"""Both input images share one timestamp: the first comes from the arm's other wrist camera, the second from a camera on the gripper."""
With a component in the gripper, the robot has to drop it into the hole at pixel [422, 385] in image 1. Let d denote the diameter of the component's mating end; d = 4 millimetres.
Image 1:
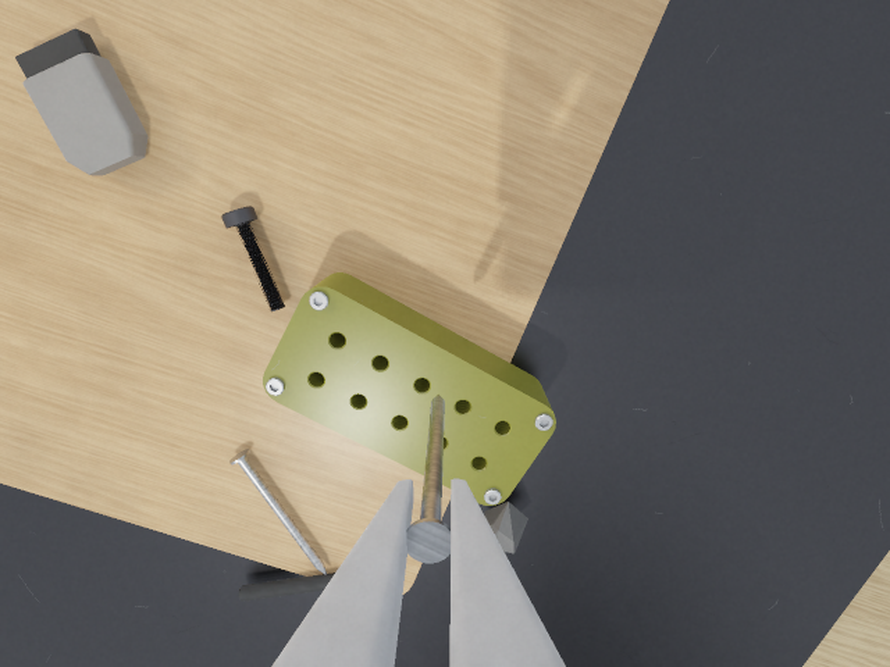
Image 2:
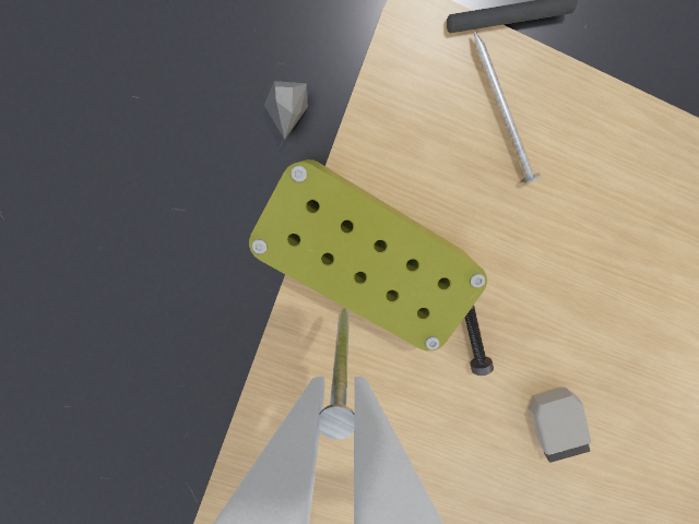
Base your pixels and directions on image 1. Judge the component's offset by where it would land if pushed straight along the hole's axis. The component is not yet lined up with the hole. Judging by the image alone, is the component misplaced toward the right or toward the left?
Toward the right
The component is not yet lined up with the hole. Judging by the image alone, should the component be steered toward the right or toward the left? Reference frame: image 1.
Toward the left
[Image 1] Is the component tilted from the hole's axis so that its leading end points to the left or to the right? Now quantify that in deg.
0 degrees
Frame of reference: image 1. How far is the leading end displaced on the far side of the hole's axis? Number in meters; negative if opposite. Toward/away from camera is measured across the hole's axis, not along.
-0.0061
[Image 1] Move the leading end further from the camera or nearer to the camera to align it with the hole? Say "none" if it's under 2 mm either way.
further
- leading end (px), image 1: (438, 395)
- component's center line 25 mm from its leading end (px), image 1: (436, 433)
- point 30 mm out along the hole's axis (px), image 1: (416, 424)
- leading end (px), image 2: (344, 308)
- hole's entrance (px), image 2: (360, 277)
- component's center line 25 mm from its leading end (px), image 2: (342, 338)
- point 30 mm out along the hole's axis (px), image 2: (361, 304)
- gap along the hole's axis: 0.0212 m
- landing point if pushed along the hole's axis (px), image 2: (345, 289)
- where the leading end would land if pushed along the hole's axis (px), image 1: (440, 370)
